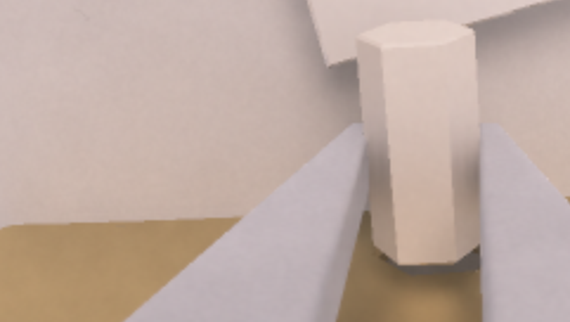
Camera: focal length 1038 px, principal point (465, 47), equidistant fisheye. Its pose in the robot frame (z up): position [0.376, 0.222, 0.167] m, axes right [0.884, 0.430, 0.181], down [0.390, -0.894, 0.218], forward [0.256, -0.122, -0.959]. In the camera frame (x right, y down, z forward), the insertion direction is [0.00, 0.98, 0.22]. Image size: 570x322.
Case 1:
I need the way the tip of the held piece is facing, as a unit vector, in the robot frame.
[0.49, -0.87, -0.01]
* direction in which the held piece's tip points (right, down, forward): [0.05, 0.97, 0.24]

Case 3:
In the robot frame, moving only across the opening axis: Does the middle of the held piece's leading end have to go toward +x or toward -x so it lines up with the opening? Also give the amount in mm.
+x, 1.2 mm
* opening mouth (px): (435, 249)

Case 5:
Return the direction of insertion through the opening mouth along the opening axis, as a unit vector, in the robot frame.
[0.44, -0.90, 0.00]

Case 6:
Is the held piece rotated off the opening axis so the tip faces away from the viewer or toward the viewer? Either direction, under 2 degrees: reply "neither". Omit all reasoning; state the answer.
neither
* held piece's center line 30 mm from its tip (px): (416, 55)

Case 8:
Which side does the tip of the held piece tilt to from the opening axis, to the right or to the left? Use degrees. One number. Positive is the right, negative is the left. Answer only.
3

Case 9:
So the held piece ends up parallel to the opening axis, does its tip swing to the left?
yes

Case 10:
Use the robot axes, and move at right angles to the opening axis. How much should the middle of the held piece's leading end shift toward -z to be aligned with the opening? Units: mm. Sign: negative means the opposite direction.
2.5

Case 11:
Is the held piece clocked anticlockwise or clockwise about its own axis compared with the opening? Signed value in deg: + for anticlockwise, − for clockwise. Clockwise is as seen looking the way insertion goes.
-10

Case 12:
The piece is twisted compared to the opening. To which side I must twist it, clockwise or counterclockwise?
Counterclockwise
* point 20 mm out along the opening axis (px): (434, 128)
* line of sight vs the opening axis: 66 degrees
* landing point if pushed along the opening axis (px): (429, 256)
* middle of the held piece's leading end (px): (429, 244)

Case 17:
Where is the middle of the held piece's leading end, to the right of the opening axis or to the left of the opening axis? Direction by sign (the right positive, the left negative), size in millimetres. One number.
-0.9

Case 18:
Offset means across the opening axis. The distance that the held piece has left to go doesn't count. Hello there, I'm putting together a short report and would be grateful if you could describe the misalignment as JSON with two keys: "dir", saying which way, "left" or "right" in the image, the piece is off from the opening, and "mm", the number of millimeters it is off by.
{"dir": "left", "mm": 0.9}
